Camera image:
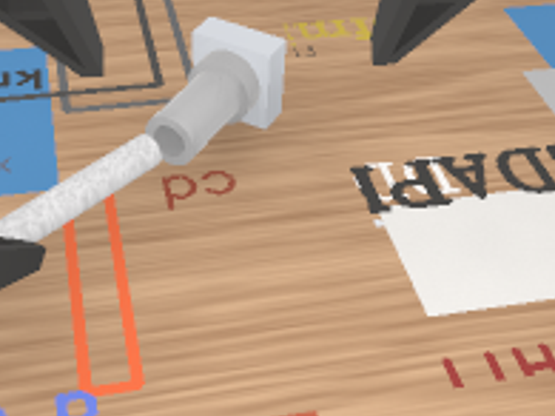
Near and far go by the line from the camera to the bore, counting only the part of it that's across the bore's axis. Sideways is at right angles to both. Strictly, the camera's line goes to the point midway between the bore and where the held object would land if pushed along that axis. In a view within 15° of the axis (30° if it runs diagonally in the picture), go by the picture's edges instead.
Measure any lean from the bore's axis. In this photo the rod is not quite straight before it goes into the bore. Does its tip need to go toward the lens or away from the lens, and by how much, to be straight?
Away from the lens, 8.6°

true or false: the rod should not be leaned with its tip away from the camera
false

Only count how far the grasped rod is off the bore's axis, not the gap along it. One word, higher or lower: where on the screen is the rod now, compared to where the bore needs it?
higher

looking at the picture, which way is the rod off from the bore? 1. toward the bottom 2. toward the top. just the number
2

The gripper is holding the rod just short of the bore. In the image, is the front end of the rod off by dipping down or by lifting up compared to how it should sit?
down
